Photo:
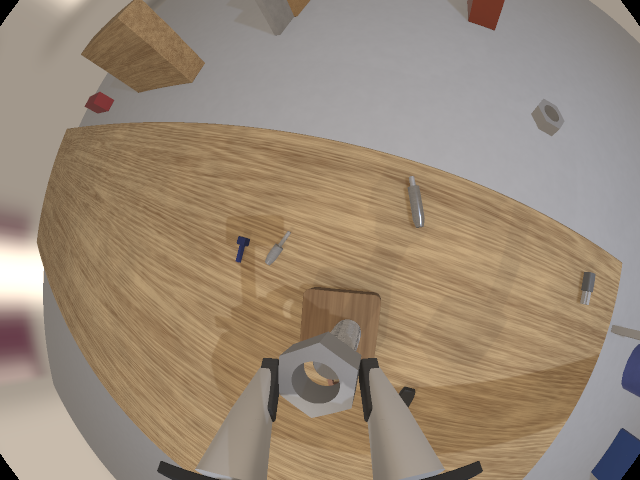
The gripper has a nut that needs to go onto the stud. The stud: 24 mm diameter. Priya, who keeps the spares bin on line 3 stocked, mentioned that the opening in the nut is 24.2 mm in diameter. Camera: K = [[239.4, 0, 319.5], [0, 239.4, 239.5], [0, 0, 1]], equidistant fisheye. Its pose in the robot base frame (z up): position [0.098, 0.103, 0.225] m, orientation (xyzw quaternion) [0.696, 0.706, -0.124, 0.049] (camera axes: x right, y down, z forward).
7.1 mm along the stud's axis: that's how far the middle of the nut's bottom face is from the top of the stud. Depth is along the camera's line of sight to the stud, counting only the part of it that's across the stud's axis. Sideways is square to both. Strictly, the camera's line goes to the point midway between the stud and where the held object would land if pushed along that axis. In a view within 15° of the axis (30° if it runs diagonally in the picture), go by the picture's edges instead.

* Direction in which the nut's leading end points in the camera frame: [0.24, 0.11, 0.96]

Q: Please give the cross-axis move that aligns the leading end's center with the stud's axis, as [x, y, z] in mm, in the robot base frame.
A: [0.0, 2.5, 0.0]

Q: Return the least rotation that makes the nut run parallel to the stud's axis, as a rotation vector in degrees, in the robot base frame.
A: [0, 0, 0]

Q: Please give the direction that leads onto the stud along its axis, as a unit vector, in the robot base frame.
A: [0.00, 0.00, -1.00]

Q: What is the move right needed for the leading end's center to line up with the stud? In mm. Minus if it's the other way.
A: +2.3

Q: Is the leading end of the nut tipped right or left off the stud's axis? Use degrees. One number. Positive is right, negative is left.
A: 0.0

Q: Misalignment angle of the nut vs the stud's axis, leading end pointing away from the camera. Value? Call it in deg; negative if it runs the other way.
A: 0.0
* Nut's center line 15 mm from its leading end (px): x=317, y=378
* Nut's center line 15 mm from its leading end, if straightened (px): x=317, y=378
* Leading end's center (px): x=324, y=367
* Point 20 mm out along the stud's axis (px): x=323, y=377
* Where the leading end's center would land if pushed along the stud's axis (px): x=327, y=362

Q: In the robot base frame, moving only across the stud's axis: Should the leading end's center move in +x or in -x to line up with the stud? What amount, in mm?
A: 0.0 mm
